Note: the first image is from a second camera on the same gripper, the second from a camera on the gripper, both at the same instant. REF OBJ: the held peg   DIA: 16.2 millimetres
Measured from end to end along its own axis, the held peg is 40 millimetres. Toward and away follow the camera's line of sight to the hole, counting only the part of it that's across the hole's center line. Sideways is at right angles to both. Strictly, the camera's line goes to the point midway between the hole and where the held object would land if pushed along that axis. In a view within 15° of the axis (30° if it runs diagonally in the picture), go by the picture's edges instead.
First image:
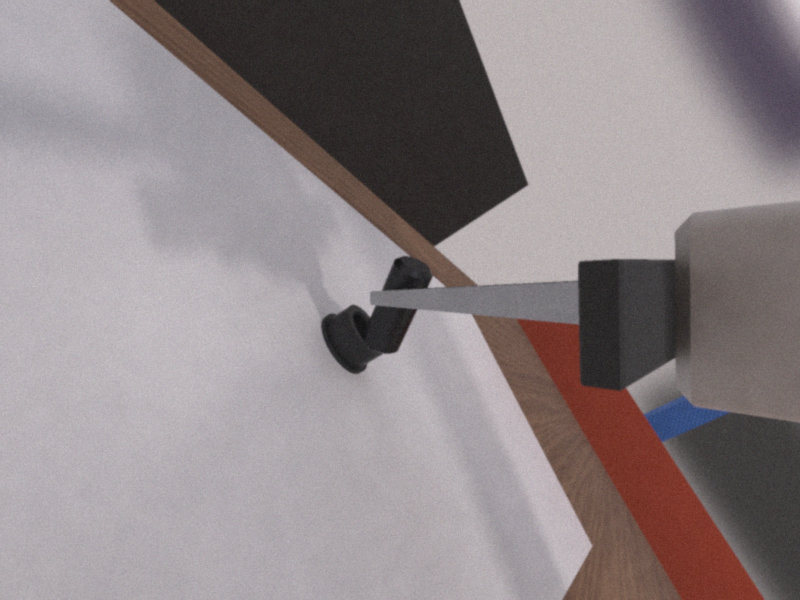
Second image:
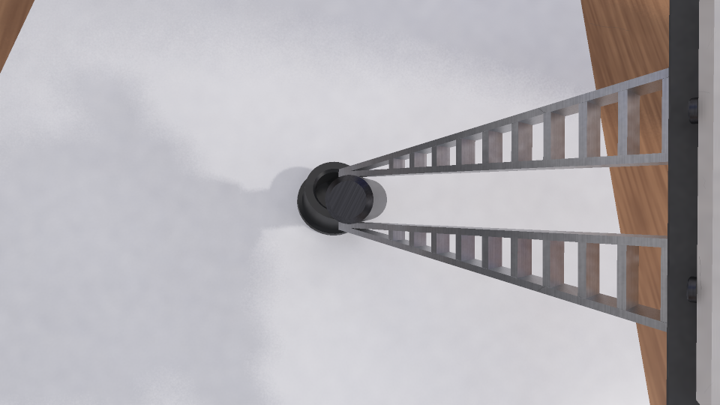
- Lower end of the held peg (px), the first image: (379,344)
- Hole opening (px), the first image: (366,329)
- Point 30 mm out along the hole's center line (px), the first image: (422,295)
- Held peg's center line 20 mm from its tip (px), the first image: (396,305)
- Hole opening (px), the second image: (336,189)
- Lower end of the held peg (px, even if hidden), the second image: (367,199)
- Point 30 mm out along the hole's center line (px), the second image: (350,153)
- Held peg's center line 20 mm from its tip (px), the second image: (358,199)
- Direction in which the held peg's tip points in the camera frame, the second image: [0.19, -0.01, 0.98]
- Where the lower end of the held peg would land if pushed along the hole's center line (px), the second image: (364,204)
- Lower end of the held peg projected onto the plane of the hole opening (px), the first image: (369,351)

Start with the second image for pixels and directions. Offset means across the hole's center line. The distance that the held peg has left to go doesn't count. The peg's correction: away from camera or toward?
Away from the camera.

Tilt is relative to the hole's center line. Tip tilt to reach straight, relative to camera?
32° toward the camera.

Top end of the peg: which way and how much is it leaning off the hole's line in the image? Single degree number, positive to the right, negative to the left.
-10°

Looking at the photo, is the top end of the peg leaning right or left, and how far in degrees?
Left, 10°

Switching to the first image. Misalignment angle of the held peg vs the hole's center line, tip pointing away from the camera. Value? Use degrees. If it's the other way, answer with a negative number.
16
